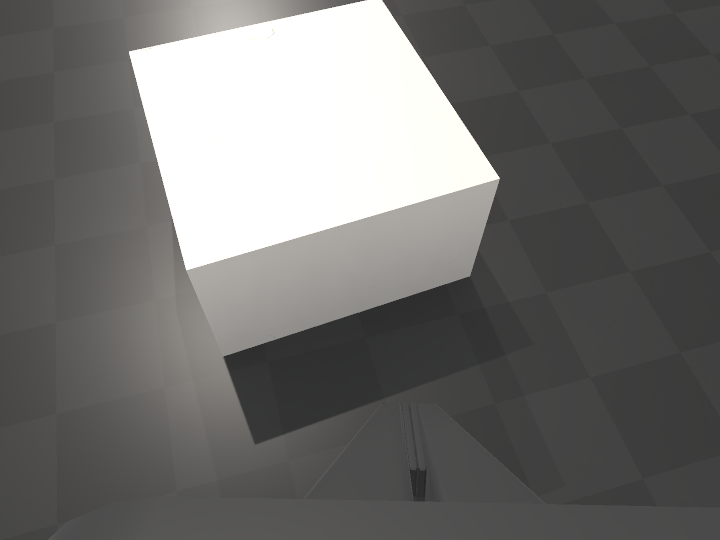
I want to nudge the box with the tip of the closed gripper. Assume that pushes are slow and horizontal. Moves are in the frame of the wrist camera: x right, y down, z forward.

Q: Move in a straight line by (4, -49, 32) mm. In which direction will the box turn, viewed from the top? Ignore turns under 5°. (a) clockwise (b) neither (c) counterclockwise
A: c

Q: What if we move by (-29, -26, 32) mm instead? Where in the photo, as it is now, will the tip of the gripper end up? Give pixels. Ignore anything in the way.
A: (283, 278)
